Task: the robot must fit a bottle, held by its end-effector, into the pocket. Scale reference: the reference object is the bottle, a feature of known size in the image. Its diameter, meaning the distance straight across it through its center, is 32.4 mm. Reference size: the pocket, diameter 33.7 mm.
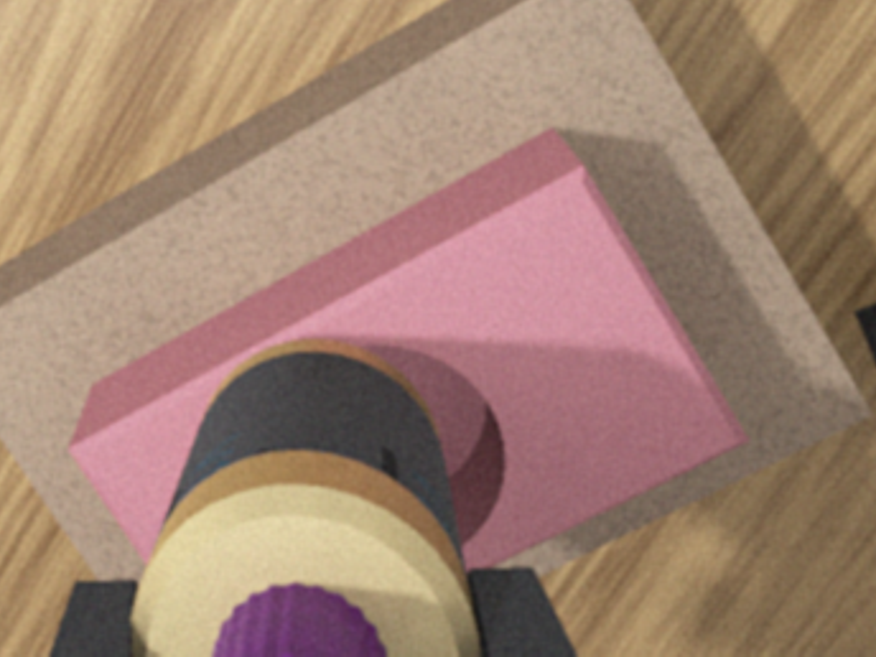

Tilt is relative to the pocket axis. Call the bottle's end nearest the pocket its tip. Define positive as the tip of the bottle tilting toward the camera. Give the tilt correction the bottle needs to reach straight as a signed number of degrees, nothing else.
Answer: 9

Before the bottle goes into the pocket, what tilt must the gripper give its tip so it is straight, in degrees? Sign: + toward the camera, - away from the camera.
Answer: +9°

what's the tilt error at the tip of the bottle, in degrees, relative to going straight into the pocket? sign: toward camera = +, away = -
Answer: -9°

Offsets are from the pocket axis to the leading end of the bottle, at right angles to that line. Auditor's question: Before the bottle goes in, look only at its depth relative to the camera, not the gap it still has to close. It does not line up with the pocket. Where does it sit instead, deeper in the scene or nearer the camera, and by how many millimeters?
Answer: Nearer the camera, 3 mm

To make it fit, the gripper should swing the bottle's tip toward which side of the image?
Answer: Left

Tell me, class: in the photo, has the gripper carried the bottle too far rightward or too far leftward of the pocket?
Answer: It has carried it too far leftward.

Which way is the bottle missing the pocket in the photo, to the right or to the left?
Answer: It's missing it to the left.

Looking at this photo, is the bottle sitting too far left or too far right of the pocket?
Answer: It's sitting too far left.
